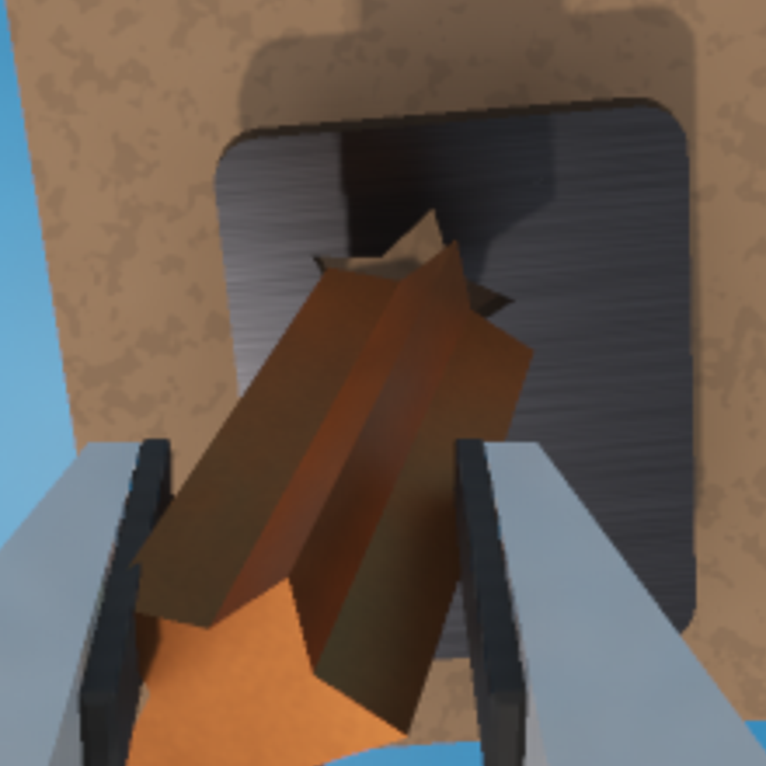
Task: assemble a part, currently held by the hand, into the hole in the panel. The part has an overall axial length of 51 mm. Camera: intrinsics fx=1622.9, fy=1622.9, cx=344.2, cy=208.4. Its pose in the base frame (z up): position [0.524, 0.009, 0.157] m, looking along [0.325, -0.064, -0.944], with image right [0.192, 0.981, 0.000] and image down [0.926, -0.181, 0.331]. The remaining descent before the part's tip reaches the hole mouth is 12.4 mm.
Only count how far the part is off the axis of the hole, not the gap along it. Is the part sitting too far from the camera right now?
No

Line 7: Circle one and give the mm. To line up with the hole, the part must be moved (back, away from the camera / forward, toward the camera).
Back, away from the camera, 2 mm

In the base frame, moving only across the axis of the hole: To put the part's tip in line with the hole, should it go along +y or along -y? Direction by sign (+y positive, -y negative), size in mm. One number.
-1

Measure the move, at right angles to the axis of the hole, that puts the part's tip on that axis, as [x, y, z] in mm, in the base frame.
[2.3, -1.1, 0.0]

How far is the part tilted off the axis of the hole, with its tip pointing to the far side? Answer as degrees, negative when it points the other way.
0

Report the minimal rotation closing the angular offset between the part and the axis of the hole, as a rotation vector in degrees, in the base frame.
[-14, 1, 0]

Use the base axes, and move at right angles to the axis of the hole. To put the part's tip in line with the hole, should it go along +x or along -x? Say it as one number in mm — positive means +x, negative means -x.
2

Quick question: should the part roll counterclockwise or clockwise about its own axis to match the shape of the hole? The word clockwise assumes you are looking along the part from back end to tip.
Counterclockwise

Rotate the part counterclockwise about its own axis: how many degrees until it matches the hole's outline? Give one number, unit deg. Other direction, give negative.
5

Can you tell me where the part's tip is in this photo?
x=419, y=338

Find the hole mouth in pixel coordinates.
x=405, y=309

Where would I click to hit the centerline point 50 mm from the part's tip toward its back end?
x=245, y=697

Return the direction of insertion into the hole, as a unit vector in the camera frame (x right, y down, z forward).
[0.00, -0.33, 0.94]

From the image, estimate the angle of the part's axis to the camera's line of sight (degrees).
28°

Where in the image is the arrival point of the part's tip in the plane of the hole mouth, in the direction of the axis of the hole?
x=413, y=285
